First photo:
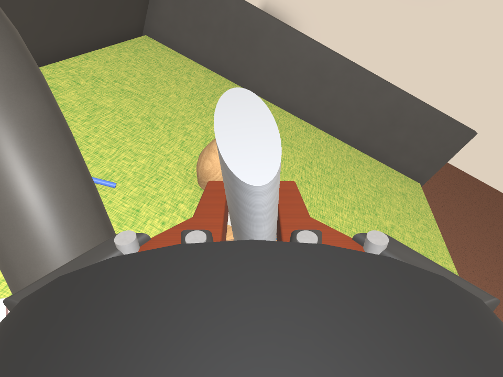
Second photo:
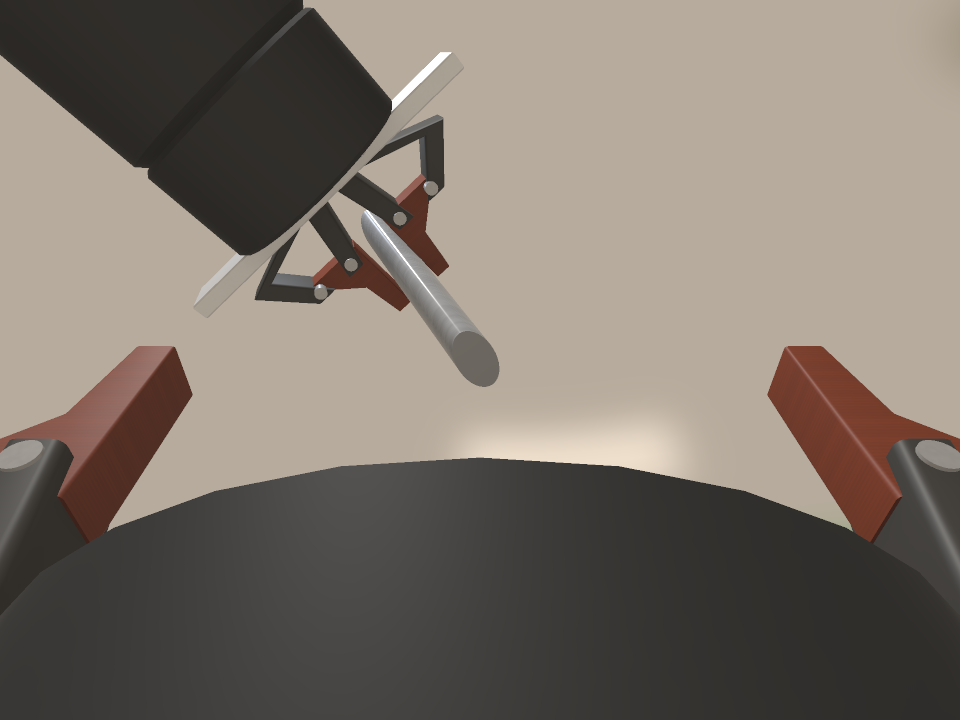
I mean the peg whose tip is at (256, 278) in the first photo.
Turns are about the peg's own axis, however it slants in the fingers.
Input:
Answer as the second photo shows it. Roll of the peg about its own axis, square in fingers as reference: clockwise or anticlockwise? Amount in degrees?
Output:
clockwise, 11°
